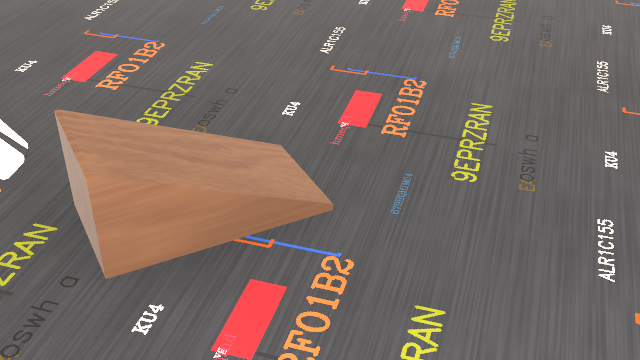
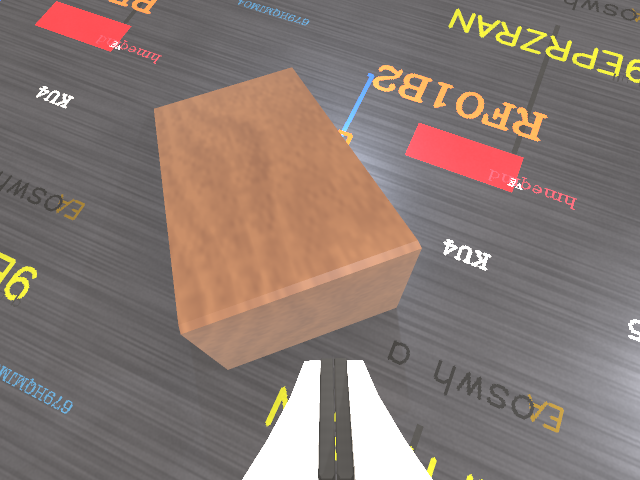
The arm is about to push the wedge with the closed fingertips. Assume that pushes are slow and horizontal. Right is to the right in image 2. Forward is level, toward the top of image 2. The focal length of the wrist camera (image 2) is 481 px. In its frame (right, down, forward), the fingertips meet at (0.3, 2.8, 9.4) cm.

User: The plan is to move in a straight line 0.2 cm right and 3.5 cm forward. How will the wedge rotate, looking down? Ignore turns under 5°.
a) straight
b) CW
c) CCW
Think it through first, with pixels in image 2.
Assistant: The push goes from (334, 381) to (341, 219).
In image 2, it goes mostly up.
The center of mass is at (271, 216). Projected to the push's height, it's at (258, 167).
The push's line passes right of the center of mass.
Pushing up, right of the center of mass, turns it counterclockwise.
Answer: c
